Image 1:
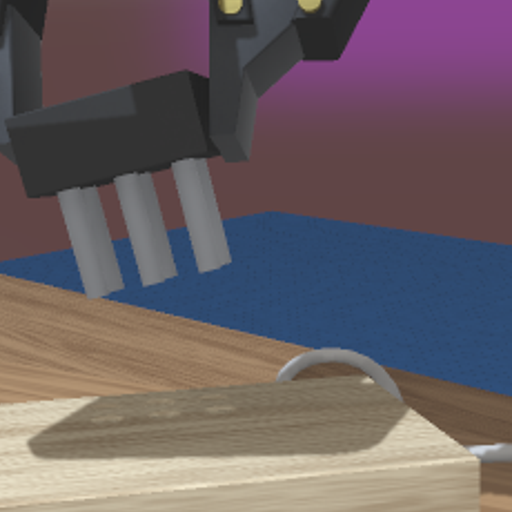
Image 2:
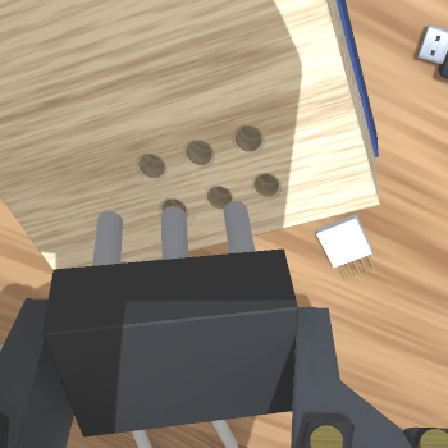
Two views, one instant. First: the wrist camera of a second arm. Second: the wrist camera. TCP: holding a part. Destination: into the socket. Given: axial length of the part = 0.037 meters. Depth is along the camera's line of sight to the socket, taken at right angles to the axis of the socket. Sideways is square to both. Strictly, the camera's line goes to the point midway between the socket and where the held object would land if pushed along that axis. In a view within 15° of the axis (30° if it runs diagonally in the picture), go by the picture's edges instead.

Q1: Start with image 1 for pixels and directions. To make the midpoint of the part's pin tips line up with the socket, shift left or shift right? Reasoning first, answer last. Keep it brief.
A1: Leading end at (160, 280), socket at (161, 408)
Gap along the axis ≈ 27.3 mm
Pushed straight in, it lands at (171, 409)
Its miss has a component of 9.5 px right
Scale that way ≈ 4.64 px/mm
Offset = 9.5 / 4.64 = 2.0 mm
So: left
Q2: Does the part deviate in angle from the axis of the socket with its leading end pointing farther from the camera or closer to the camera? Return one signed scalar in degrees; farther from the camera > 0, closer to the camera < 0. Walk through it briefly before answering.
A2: If it were straight, the part would be seen about 83° from end-on
It's seen about 88° from end-on
Its rear end leans 88 - 83 = 5° farther from the camera, so its leading end points closer to the camera
So: -5
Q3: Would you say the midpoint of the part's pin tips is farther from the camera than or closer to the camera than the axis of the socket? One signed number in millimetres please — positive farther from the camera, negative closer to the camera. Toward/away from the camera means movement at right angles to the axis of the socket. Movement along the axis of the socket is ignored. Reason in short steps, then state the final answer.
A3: Image 1: leading end at (160, 280), socket at (161, 408)
Image 2: leading end at (177, 241), socket at (209, 177)
Let g be the gap along the axis, d the offset away from image 1's camera, and s the offset to the right in image 1
s ≈ 2.0 mm
In image 1 it looks 26.4 mm out along the axis: 0.97 g + 0.22 d = 26.4
In image 2 it looks 13.9 mm out along the axis: 0.51 g + 0.73 d + 0.46 s = 13.9
Solving: g = 27.5 mm, d = -1.5 mm
So: -1.5
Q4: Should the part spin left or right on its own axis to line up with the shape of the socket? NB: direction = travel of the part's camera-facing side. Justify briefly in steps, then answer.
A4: Across its leading end, its midline runs from (99, 295) to (223, 265)
Matched to the socket, that would run from (96, 297) to (223, 264)
So it's rolled about 18° left
So: right
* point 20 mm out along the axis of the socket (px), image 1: (153, 315)
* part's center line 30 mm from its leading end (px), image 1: (120, 131)
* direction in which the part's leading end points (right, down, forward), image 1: [0.23, 0.93, 0.29]
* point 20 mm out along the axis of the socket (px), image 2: (195, 225)
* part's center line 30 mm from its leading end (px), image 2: (182, 348)
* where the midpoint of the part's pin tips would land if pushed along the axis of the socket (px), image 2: (199, 174)
